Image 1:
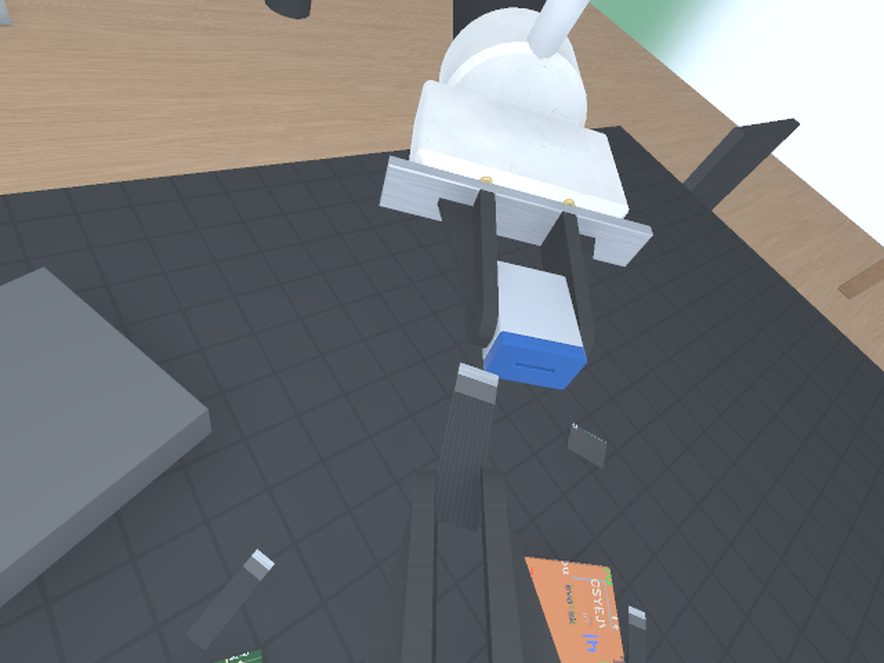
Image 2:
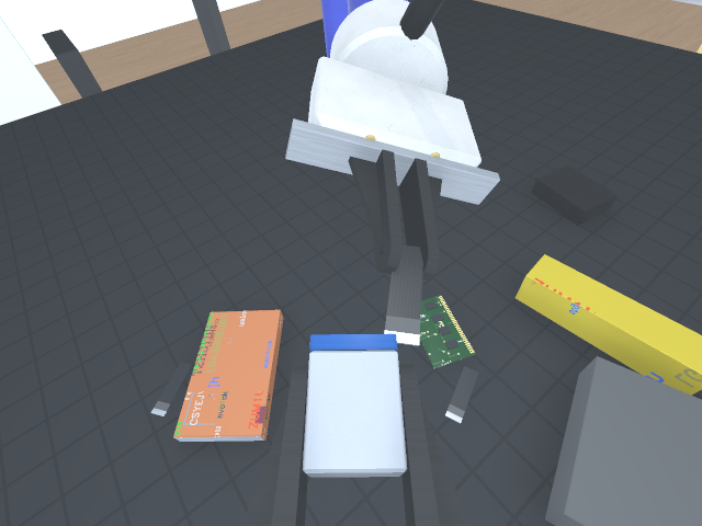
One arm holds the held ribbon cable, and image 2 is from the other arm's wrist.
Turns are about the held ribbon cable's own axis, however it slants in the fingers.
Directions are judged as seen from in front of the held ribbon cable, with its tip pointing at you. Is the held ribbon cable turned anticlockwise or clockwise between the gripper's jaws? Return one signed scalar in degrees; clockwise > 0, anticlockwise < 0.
-19.4
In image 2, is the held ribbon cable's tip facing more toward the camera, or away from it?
Toward
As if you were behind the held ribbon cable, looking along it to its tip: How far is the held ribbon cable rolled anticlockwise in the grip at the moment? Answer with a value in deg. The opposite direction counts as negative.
-19.4
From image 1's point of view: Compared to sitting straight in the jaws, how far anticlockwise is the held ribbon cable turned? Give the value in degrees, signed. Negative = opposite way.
-19.4
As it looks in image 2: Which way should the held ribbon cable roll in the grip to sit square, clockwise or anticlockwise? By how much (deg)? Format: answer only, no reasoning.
19.4° clockwise
